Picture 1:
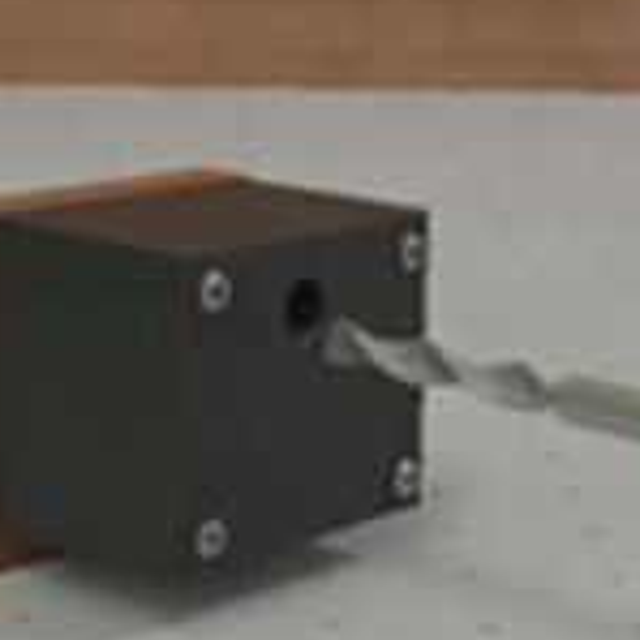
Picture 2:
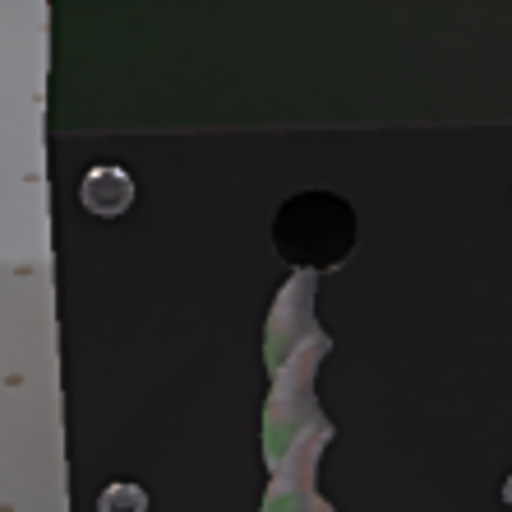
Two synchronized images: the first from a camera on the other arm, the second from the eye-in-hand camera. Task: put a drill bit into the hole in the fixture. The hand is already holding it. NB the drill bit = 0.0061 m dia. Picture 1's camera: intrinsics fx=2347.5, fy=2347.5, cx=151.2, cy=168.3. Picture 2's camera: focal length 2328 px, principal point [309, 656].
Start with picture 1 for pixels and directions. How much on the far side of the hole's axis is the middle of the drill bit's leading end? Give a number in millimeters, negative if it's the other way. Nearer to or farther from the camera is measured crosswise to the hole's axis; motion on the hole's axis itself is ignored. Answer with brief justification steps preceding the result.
Picture 1: leading end at [335, 339], hole at [305, 307]
Picture 2: leading end at [298, 295], hole at [315, 232]
Let g be the gap along the axis, d the offset away from picture 1's camera, and s the offset downward in picture 1
s ≈ 3.3 mm
In picture 1 it looks 4.7 mm out along the axis: 0.77 g + 0.64 d = 4.7
In picture 2 it looks -2.5 mm across the axis (right is positive): 0.9 d - 0.43 s = -2.5
Solving: g = 7.1 mm, d = -1.2 mm
=> -1.2

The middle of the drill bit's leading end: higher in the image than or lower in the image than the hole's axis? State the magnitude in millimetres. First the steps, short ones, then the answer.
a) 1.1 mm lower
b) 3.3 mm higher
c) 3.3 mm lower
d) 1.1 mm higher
Leading end at [335, 339], hole at [305, 307]
Gap along the axis ≈ 7.2 mm
Pushed straight in, it lands at [295, 330]
Its miss has a component of 24.5 px down in the image
Scale that way ≈ 7.4 px/mm
Offset = 24.5 / 7.4 = 3.3 mm
=> c

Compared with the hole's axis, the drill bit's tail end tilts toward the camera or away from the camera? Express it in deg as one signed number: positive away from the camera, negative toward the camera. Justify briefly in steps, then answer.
If it were straight, the drill bit would be seen about 51° from end-on
It's seen about 47° from end-on
Its tail end leans 51 - 47 = 4° toward the camera, so its leading end points away from the camera
=> -4

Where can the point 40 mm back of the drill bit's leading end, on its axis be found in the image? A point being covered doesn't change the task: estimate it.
[573, 399]

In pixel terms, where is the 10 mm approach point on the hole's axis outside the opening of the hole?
[362, 320]

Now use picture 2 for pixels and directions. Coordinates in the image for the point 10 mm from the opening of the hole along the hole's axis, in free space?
[323, 280]

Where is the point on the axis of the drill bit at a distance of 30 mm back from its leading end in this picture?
[298, 463]

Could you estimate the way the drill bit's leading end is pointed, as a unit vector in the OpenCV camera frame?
[0.00, -0.57, 0.82]

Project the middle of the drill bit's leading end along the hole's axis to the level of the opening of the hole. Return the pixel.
[293, 261]

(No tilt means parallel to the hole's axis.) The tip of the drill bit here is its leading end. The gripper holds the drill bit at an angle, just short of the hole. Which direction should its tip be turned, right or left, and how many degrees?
Left, 4 degrees

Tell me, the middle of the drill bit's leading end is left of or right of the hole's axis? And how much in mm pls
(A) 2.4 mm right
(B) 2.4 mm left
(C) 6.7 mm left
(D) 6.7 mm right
B

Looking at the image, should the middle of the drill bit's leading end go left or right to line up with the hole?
Right
